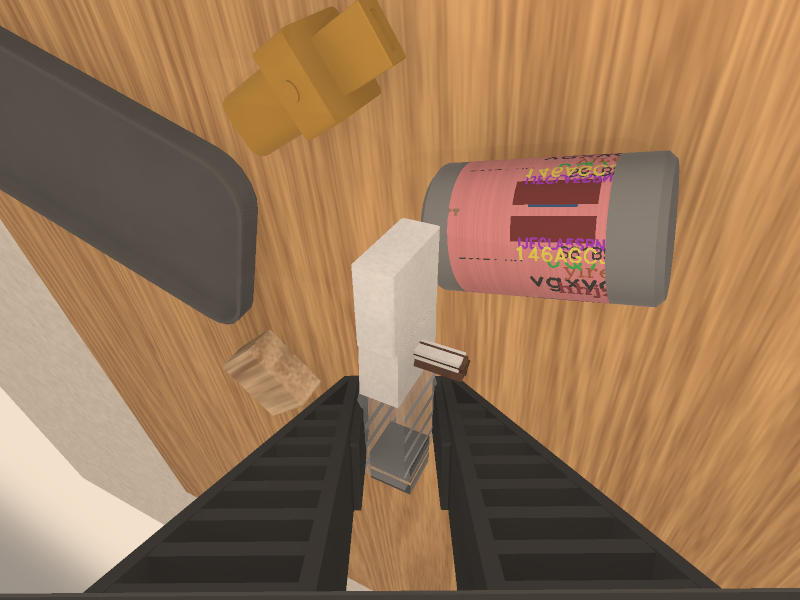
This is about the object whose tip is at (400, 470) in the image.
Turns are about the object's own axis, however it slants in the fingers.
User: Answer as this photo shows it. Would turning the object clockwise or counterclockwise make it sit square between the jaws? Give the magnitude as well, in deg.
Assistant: 27° counterclockwise
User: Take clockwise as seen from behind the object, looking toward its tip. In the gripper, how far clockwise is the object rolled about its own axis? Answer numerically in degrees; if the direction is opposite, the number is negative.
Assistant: 27
